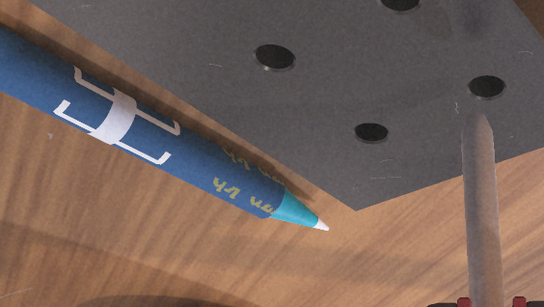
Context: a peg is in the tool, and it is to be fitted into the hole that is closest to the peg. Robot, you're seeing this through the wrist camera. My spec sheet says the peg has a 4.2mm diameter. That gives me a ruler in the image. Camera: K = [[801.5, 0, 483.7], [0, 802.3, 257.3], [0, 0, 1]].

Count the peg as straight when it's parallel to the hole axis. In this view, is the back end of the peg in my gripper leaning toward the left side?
No

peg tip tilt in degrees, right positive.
-2

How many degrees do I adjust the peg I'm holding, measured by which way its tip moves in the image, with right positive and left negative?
2°

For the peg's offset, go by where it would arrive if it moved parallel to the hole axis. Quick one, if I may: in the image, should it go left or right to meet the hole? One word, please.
right

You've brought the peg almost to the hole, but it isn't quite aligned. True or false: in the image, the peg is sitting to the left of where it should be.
True

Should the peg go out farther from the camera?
Yes

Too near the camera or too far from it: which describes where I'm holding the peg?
Too near the camera.
